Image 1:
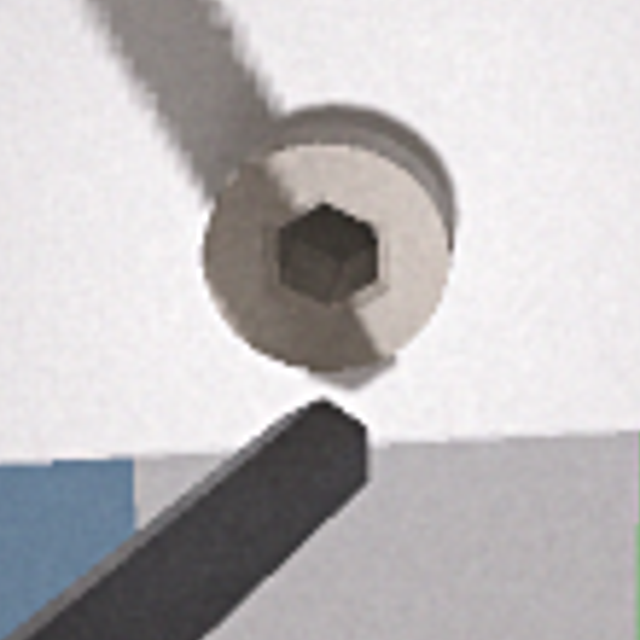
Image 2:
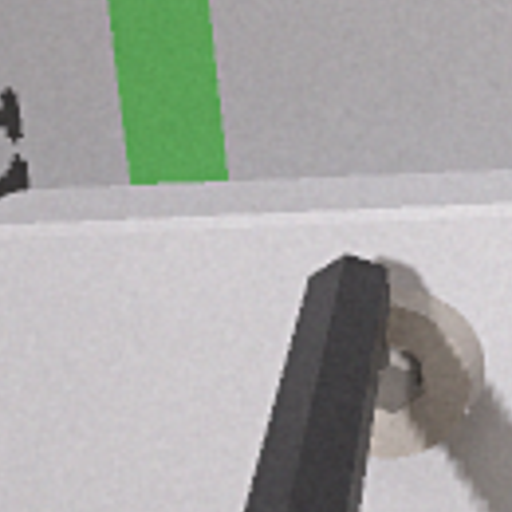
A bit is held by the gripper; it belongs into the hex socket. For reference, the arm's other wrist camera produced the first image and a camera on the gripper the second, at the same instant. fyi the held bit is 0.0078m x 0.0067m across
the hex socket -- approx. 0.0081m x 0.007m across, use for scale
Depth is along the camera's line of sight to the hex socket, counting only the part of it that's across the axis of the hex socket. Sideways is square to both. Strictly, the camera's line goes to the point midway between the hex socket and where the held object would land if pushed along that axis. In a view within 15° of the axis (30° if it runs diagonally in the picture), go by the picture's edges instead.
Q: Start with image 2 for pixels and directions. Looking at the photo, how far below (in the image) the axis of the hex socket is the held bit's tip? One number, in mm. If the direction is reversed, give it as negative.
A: -9
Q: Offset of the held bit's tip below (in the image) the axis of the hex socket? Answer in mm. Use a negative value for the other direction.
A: -9
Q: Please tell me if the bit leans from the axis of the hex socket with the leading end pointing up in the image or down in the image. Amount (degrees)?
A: up, 16 degrees
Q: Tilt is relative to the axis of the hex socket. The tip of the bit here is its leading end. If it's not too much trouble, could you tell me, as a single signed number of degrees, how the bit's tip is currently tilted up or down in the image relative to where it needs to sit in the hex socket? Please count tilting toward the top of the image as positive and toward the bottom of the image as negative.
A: +16°
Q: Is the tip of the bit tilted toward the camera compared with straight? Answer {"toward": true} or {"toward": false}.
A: {"toward": false}
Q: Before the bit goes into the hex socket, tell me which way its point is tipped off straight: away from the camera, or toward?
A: Away
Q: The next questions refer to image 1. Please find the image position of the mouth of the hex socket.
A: (326, 259)
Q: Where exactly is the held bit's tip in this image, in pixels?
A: (328, 446)
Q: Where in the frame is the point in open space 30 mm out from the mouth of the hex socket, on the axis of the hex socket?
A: (266, 462)
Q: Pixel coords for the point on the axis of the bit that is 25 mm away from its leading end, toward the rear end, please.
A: (140, 610)
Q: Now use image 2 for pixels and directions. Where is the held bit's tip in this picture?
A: (350, 287)
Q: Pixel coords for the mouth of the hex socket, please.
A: (383, 382)
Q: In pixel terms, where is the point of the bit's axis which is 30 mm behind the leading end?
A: (318, 443)
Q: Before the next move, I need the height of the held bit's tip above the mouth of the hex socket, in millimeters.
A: 4 mm
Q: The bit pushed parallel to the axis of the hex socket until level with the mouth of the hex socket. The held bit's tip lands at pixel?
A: (370, 271)
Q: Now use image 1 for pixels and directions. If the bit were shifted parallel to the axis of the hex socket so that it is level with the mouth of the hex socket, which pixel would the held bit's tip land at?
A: (335, 417)
